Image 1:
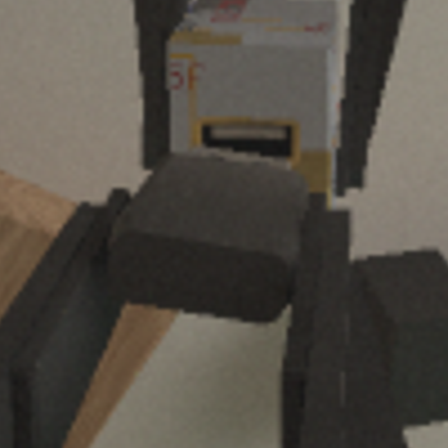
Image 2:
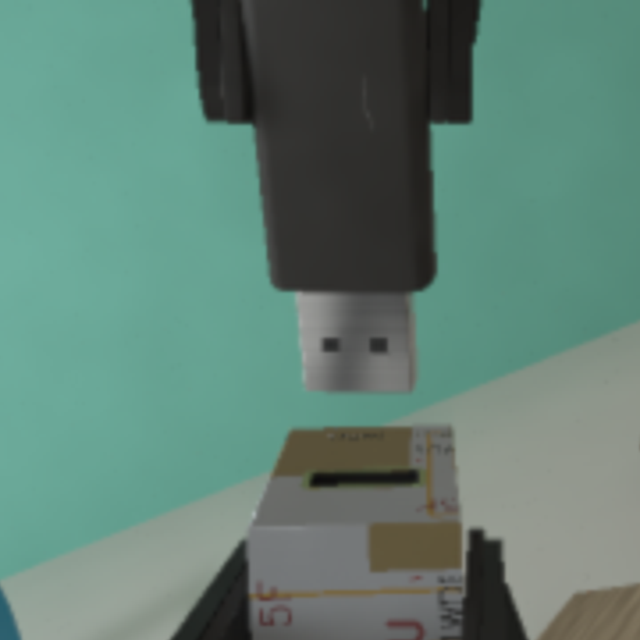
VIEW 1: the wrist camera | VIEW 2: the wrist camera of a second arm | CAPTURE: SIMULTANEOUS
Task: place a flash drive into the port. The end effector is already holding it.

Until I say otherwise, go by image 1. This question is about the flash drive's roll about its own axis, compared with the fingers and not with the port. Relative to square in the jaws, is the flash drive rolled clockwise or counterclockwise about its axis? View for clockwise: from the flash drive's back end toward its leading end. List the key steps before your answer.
Across its leading end, its midline runs from (191, 162) to (286, 177)
Square in the fingers, that would run from (190, 169) to (287, 170)
So it's rolled about 9° clockwise
Answer: Clockwise
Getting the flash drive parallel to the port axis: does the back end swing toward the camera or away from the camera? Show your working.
If it were straight, the flash drive would be seen about 21° from end-on
It's seen about 12° from end-on
Its back end leans 21 - 12 = 9° toward the camera, so its leading end points away from the camera
Answer: Away
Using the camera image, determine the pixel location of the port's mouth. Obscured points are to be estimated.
(247, 140)
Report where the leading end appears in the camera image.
(238, 170)
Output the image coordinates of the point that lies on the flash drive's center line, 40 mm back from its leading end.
(207, 253)
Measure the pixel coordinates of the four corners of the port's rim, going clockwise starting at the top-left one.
(201, 122), (294, 124), (294, 159), (201, 157)
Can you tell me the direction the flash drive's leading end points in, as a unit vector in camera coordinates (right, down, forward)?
[-0.02, -0.02, 1.00]
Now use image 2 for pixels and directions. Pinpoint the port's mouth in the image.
(364, 478)
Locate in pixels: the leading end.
(362, 384)
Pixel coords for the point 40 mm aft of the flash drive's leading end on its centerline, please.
(334, 9)
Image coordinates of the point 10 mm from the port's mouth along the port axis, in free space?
(362, 393)
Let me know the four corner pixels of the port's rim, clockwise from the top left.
(312, 472), (419, 469), (419, 484), (307, 487)
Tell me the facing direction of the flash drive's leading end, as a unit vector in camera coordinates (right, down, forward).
[0.02, 0.93, 0.36]
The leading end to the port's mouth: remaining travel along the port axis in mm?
11.0 mm
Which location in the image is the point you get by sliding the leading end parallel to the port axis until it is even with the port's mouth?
(364, 478)
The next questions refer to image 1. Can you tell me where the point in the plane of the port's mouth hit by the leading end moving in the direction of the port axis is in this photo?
(248, 140)
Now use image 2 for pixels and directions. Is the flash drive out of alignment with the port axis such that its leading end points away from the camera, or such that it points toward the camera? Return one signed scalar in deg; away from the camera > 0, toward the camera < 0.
9
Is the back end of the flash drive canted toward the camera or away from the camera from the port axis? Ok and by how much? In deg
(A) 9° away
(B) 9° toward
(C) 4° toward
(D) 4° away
B
